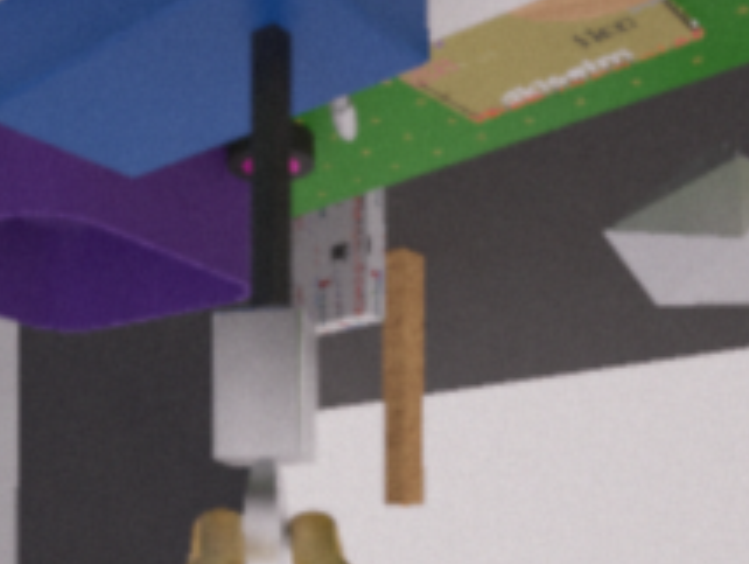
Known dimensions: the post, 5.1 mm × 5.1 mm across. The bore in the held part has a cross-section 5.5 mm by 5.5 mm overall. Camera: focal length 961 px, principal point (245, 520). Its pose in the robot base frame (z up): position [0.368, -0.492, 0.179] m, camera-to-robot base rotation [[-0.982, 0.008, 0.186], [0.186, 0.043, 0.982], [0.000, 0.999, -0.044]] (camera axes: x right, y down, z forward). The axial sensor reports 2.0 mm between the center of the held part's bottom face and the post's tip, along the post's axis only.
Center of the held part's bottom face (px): (266, 320)
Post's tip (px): (271, 309)
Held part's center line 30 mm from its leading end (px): (266, 511)
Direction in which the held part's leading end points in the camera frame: [0.00, -1.00, 0.04]
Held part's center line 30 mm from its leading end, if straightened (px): (266, 511)
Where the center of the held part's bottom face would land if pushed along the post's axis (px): (266, 307)
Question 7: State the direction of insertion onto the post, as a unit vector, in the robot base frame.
[0.00, 0.00, -1.00]
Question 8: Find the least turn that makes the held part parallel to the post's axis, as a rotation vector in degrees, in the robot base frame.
[0, 0, 0]
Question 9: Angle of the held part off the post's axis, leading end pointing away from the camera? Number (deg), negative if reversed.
0
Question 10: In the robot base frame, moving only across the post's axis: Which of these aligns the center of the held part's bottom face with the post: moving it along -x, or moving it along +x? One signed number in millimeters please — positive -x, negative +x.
0.6
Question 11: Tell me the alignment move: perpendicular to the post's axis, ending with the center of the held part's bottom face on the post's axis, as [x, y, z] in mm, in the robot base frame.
[-0.6, 1.1, 0.0]
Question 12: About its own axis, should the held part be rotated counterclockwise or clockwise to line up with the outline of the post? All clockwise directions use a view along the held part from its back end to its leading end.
Counterclockwise
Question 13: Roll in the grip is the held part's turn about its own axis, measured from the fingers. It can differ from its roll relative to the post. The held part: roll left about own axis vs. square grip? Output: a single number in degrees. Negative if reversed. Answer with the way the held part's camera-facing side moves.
13
